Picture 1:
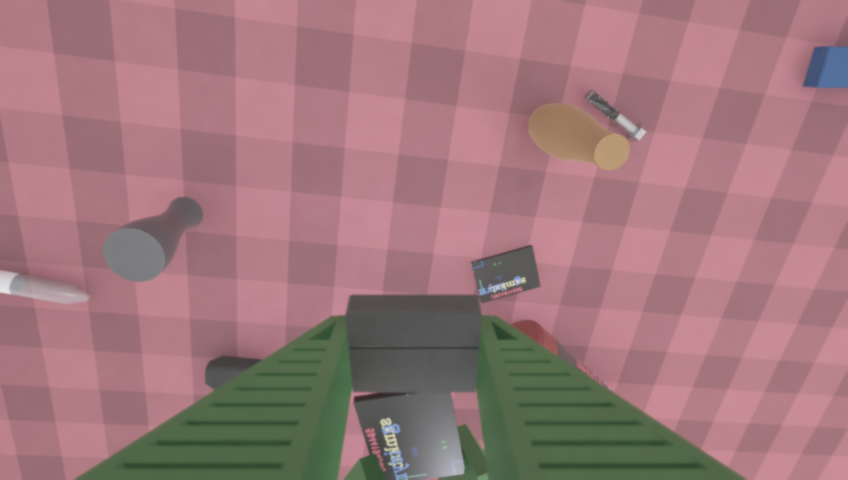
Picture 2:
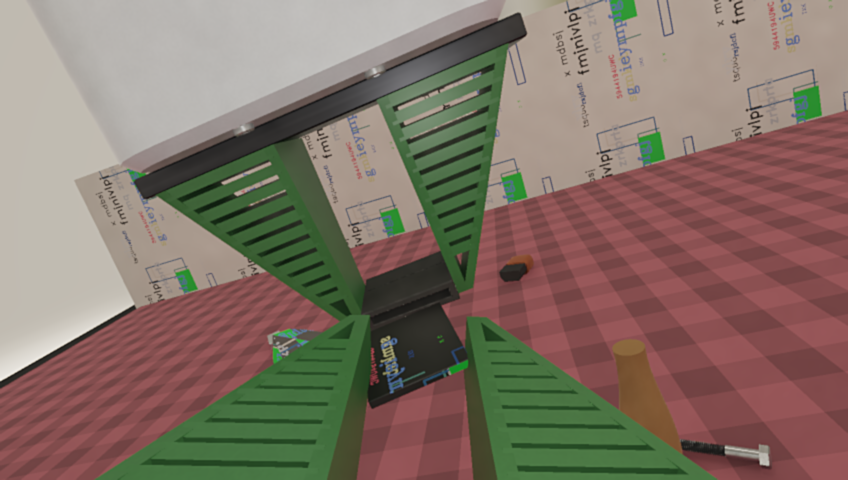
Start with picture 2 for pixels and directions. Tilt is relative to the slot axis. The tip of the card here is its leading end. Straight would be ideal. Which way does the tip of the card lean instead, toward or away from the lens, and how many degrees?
Away from the lens, 6°

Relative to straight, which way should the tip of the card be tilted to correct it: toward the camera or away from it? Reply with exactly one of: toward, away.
toward

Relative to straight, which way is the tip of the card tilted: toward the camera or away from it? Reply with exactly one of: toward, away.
away

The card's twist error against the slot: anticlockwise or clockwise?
The twist error is clockwise.

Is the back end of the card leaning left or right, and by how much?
Right, 8°

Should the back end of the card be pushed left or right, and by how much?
Left, 8°

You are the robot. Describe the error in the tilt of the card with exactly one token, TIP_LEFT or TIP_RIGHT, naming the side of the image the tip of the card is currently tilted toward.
TIP_LEFT

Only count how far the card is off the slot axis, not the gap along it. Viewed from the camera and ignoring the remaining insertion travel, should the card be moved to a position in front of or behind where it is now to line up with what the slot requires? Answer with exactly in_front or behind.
in_front

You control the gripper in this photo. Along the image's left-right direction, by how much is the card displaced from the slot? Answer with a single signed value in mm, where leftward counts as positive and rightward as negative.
+2.6 mm

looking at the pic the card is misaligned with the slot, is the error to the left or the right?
to the left

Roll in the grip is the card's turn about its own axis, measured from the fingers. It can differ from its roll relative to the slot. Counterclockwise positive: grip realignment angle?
-21°

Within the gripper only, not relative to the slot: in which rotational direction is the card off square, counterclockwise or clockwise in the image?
Counterclockwise
